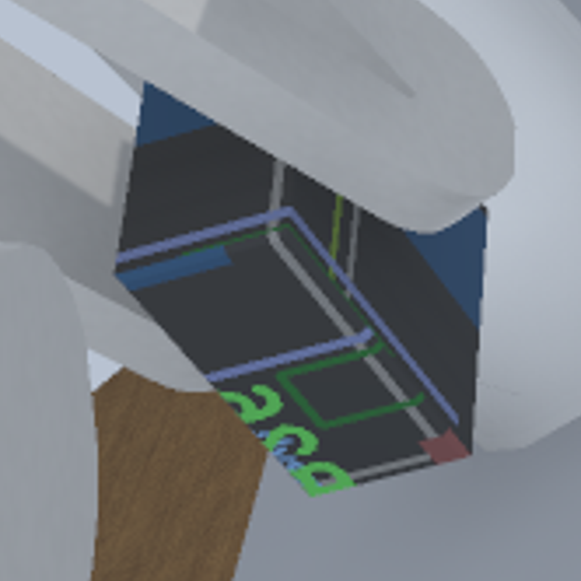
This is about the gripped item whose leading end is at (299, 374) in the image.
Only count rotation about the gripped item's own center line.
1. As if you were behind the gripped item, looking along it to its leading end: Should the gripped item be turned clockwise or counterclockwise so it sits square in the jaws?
Clockwise
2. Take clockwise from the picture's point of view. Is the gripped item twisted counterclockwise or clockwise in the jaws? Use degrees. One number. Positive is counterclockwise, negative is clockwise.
-21.1
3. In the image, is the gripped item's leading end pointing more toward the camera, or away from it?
Toward
